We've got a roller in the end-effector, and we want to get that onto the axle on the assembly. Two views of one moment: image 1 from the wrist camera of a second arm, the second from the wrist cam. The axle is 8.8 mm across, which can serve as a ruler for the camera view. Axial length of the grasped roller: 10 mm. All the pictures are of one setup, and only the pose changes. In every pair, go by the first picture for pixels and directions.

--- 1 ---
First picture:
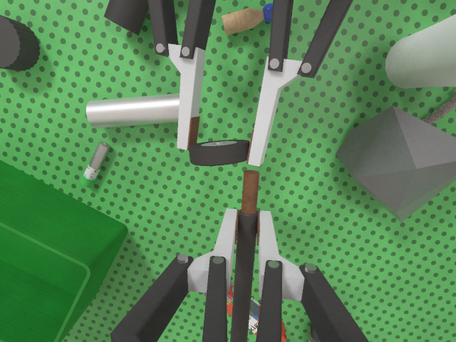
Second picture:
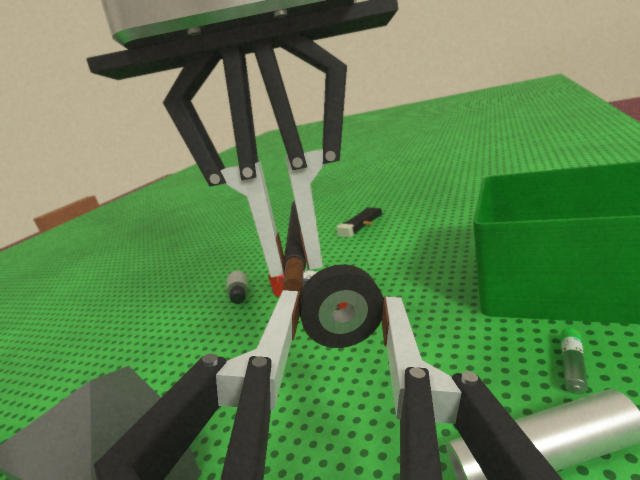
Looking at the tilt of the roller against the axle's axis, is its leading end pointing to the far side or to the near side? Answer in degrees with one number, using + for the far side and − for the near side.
-3
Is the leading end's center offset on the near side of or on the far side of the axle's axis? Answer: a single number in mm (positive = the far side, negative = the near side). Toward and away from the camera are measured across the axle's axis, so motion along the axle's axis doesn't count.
9.0
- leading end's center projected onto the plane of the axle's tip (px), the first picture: (220, 166)

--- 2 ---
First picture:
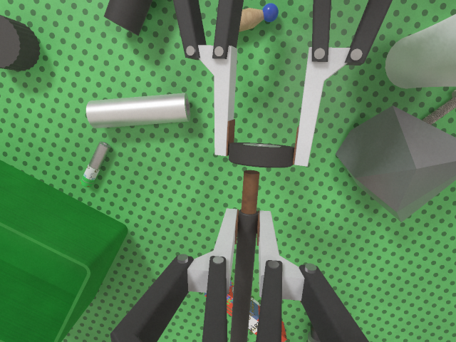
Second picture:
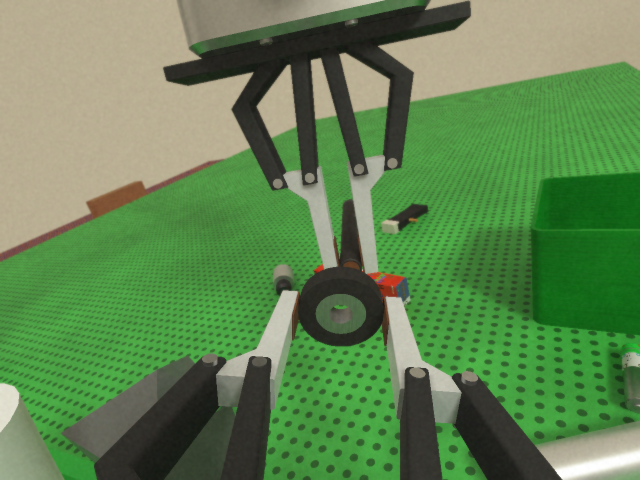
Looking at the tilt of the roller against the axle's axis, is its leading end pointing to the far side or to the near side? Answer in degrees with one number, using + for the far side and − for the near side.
-6
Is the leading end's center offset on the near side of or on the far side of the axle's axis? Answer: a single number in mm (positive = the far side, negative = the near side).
-0.3
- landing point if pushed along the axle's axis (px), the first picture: (259, 172)

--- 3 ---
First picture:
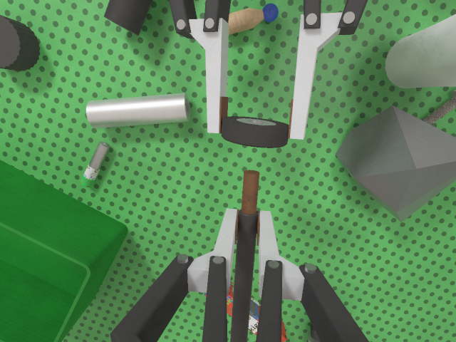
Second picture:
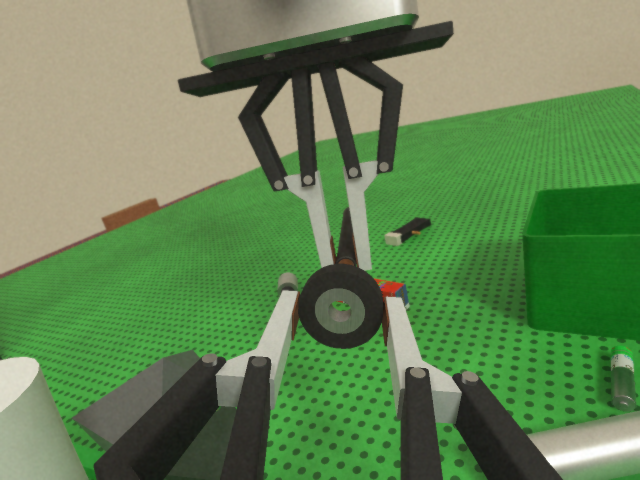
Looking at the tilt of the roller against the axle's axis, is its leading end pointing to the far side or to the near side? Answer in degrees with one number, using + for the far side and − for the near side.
3
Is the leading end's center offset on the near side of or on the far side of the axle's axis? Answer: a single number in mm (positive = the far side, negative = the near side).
-1.6
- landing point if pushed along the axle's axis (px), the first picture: (251, 172)

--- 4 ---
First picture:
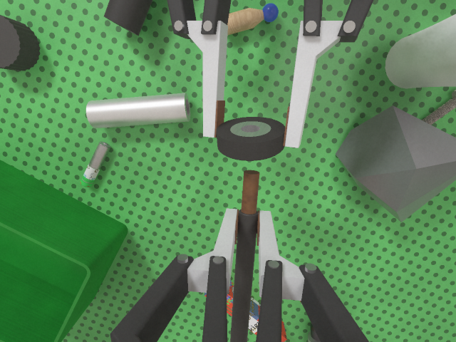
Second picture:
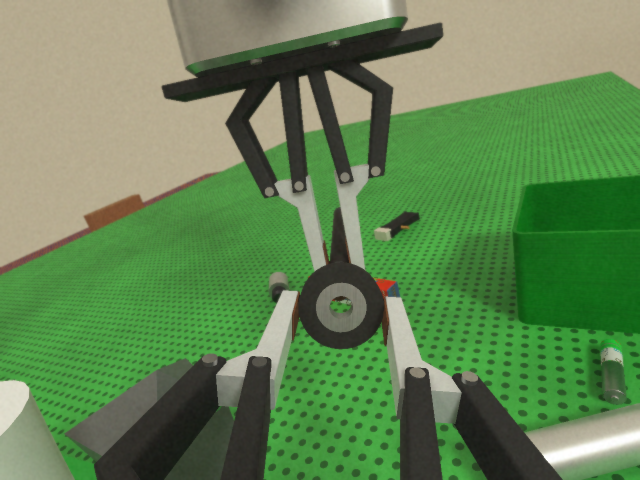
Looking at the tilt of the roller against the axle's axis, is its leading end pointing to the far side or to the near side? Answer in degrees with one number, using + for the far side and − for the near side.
16
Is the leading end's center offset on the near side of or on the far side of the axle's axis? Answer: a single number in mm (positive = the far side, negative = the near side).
-3.6
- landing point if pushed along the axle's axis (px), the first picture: (248, 173)

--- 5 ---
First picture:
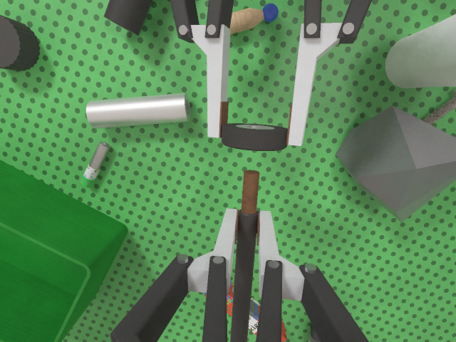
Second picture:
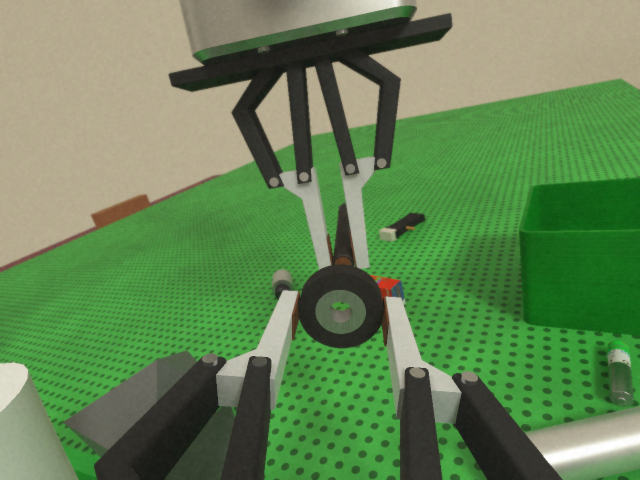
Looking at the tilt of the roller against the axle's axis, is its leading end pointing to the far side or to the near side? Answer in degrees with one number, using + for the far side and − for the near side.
0
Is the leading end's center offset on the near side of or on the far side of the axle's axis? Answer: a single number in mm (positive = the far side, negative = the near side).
0.0
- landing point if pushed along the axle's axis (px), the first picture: (251, 172)

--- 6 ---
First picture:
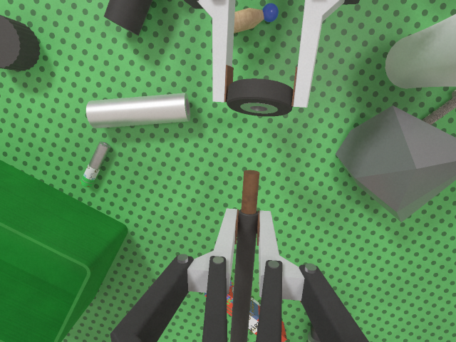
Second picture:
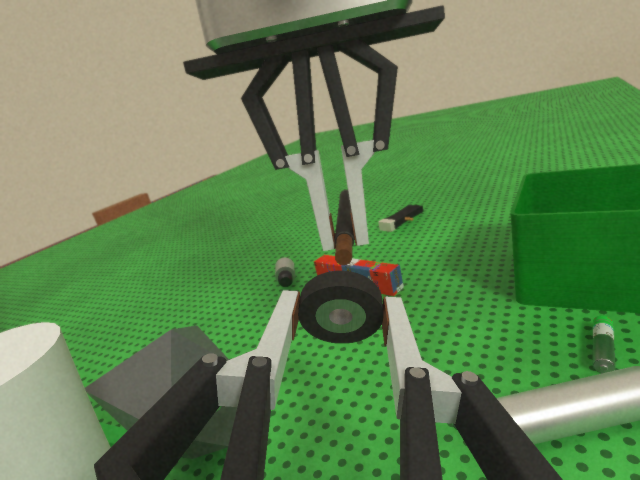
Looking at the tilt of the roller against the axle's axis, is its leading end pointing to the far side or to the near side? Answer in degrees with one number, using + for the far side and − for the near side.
-17
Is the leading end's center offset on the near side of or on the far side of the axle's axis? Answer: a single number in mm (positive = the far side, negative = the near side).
5.2
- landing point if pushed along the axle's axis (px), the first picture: (254, 169)
